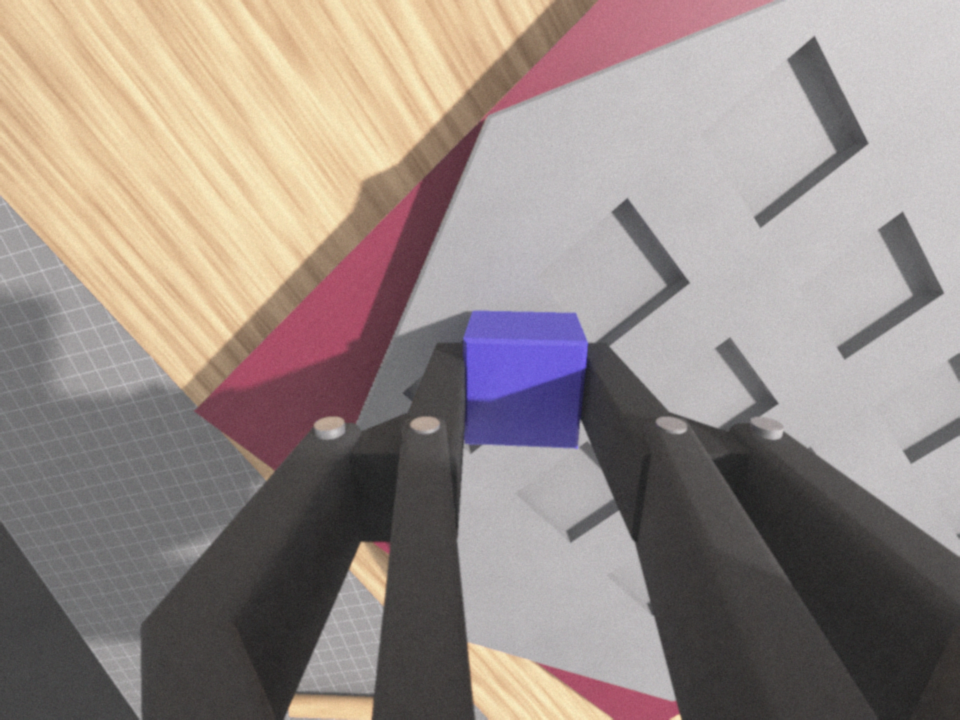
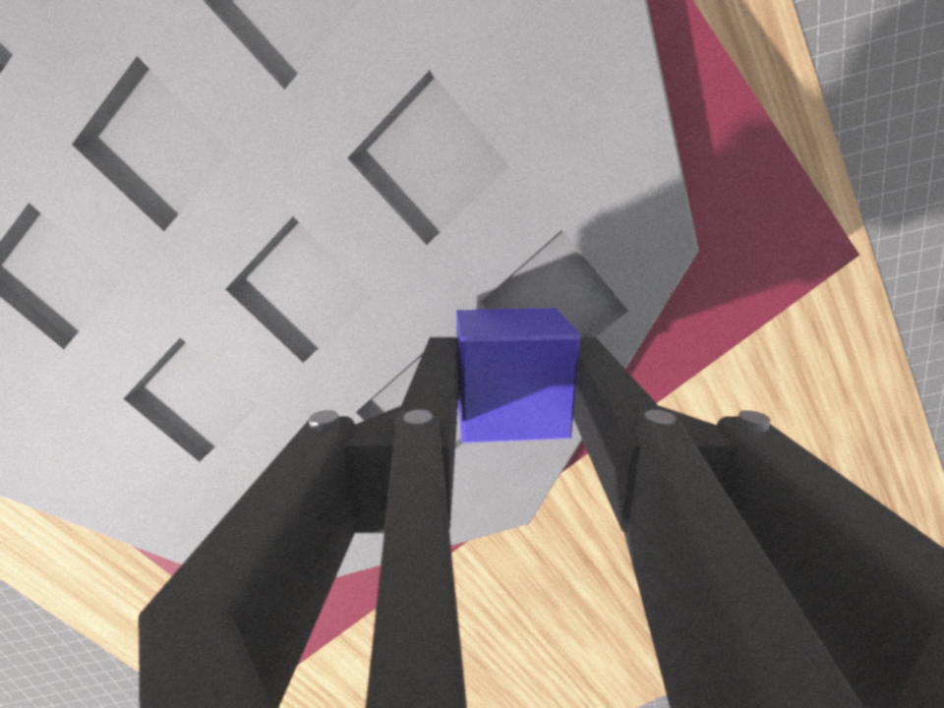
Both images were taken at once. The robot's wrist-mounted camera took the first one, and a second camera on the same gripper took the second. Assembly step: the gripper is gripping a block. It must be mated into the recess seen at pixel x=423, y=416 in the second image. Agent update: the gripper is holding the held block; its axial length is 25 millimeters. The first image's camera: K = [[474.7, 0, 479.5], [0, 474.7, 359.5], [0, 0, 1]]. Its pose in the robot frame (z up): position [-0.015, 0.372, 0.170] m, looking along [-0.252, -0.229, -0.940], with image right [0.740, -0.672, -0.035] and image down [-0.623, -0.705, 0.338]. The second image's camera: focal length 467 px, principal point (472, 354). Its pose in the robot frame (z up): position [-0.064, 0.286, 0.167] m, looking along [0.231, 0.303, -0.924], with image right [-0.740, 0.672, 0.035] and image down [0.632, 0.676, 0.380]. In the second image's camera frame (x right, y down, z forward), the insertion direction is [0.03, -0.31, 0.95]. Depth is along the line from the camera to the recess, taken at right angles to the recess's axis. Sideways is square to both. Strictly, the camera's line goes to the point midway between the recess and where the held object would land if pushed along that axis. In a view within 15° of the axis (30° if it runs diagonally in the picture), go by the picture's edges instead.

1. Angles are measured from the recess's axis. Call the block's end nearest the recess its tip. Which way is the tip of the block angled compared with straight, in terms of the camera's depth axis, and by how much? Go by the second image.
Toward the camera, 2°
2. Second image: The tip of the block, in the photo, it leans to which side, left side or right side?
left
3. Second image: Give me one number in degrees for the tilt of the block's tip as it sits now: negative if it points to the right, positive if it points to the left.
+6°
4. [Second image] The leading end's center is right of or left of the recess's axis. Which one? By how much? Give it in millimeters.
right, 21.7 mm
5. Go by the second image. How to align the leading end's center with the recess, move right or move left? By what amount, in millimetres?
left, 21.7 mm
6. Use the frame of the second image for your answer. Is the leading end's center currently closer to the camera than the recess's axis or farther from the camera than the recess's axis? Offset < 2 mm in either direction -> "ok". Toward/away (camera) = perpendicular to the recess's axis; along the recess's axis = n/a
closer
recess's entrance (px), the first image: (613, 279)
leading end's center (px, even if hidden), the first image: (522, 358)
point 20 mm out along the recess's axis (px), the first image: (638, 301)
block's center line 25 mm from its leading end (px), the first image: (522, 396)
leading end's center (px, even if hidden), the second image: (504, 354)
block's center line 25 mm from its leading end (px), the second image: (519, 391)
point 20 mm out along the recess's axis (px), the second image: (413, 448)
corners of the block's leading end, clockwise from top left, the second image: (459, 312), (551, 310), (546, 394), (460, 397)
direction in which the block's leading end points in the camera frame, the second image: [-0.08, -0.35, 0.93]
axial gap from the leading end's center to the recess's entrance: 3.4 mm
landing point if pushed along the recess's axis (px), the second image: (504, 351)
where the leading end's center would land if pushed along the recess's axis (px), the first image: (520, 353)
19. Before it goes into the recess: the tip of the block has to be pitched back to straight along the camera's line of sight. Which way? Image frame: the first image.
Toward the lens
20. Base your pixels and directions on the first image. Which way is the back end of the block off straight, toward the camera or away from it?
Toward the camera, by 5°.
